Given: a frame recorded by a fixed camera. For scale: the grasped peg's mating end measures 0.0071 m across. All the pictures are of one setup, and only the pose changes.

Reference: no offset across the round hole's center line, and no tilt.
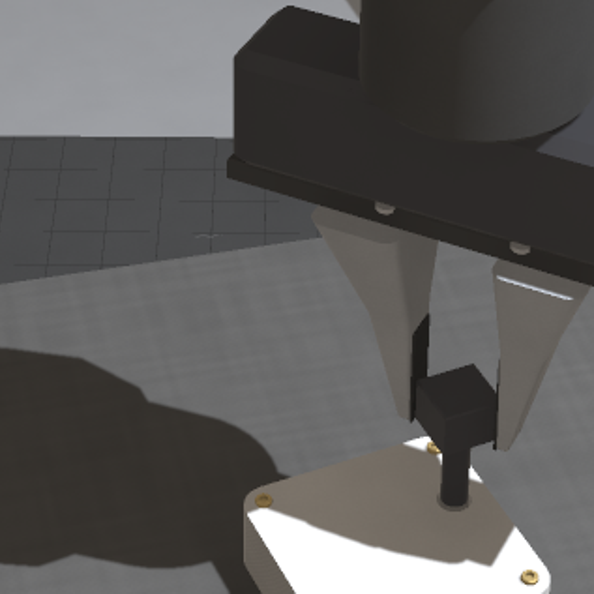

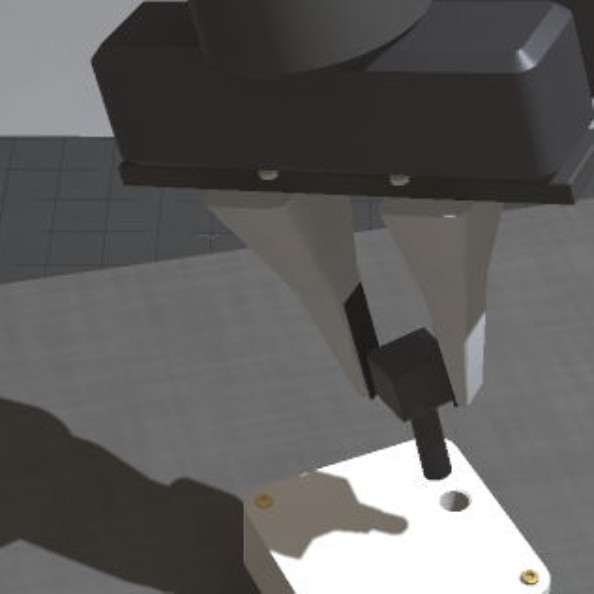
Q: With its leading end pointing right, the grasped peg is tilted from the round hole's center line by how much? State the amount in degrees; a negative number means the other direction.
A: 13.8
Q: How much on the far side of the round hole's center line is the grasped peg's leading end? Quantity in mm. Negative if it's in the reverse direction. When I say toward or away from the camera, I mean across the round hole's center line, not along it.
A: -13
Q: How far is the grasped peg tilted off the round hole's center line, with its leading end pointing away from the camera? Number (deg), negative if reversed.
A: -5.7

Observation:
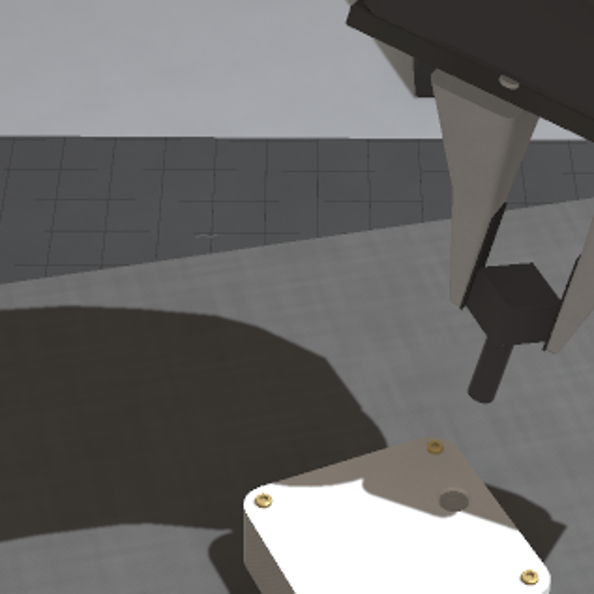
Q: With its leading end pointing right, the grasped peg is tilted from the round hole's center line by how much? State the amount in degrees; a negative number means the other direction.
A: -13.5
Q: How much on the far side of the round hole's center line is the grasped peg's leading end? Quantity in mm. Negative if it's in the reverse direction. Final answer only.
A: 7
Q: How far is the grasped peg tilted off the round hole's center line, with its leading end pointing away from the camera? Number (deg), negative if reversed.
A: -1.9
